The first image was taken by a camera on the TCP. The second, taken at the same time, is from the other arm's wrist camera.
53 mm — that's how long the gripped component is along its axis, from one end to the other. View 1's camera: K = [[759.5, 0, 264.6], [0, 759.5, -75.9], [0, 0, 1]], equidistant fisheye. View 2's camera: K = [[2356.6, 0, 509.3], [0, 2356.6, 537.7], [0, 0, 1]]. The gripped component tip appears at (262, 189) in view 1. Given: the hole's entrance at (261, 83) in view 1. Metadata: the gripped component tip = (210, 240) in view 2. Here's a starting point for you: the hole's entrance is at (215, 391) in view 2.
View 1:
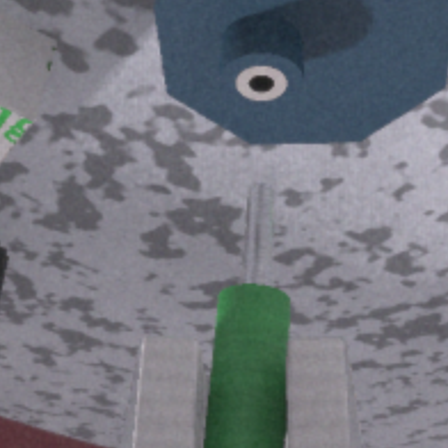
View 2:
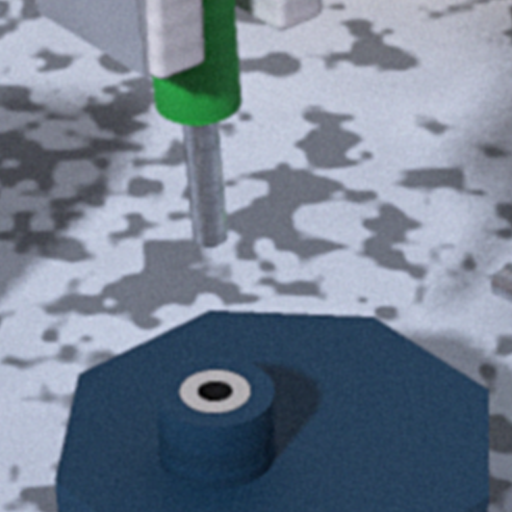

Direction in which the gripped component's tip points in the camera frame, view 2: [-0.01, 0.74, 0.67]
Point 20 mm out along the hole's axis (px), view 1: (261, 183)

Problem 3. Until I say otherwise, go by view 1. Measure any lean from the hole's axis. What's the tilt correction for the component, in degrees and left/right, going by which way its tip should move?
3° left

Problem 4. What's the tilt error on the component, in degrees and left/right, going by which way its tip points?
3° right
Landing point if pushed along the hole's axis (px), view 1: (262, 83)
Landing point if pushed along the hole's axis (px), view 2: (215, 391)
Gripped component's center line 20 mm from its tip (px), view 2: (197, 86)
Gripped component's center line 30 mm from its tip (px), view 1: (248, 384)

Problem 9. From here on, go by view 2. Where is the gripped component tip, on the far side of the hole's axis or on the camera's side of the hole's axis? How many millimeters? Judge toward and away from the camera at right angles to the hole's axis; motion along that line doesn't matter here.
0.0 mm
